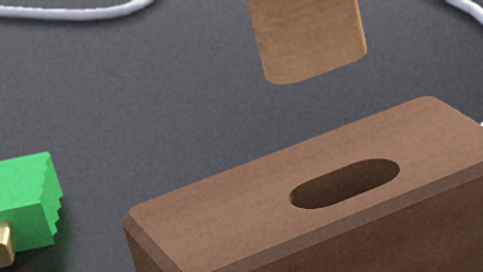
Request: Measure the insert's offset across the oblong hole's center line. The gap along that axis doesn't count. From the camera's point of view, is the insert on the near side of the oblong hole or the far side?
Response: The far side.

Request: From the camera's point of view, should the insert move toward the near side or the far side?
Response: Toward the near side.

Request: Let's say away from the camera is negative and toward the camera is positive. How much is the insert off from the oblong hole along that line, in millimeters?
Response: -0.9 mm
